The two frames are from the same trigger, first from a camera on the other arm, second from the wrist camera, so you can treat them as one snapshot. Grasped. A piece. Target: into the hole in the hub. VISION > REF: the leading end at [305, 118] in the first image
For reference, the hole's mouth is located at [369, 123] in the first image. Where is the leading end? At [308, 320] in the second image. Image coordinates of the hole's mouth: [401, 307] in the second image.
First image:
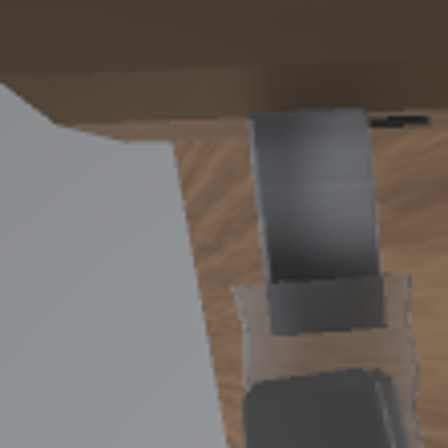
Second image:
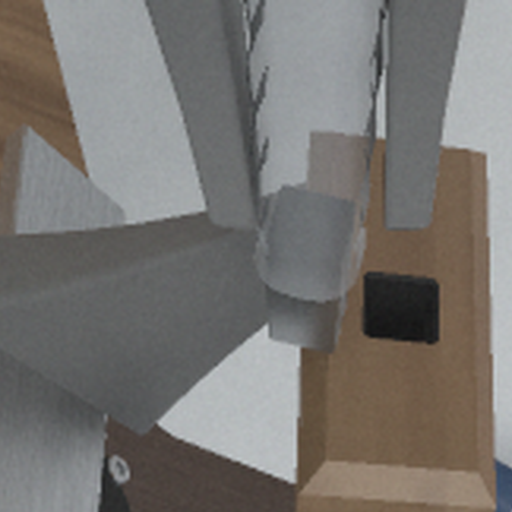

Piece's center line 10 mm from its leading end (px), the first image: [323, 295]
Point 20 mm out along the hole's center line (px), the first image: [386, 423]
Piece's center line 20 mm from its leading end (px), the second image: [314, 139]
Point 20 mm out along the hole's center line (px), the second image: [439, 135]
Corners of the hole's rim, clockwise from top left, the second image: [366, 273], [435, 281], [436, 341], [366, 334]
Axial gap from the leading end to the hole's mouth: 0.4 mm
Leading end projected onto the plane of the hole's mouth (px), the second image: [307, 323]
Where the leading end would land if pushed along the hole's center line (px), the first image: [304, 111]
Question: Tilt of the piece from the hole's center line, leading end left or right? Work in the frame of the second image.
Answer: Right
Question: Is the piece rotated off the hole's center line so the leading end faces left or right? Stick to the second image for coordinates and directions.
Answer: Right
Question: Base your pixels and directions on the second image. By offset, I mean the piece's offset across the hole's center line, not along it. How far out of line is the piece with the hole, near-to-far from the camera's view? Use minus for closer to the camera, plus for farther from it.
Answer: -4.2 mm
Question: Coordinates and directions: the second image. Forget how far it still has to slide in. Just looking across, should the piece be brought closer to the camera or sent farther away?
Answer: farther away
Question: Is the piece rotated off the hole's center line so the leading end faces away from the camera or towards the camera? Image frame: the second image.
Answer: Towards
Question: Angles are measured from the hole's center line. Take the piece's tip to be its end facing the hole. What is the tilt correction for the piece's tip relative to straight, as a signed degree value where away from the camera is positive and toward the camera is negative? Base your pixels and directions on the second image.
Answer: +2°
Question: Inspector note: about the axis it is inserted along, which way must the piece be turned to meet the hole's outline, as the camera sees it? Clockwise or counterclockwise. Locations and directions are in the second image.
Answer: counterclockwise
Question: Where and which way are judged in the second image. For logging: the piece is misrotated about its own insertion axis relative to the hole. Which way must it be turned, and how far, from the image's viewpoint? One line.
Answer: counterclockwise 10 degrees
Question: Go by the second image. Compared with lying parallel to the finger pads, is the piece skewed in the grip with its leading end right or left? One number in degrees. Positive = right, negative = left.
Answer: -5
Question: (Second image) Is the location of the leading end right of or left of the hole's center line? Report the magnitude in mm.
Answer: 9.2 mm left
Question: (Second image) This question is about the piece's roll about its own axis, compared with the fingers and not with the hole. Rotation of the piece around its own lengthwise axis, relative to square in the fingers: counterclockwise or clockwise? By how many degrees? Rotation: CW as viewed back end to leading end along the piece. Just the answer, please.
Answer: 10° clockwise
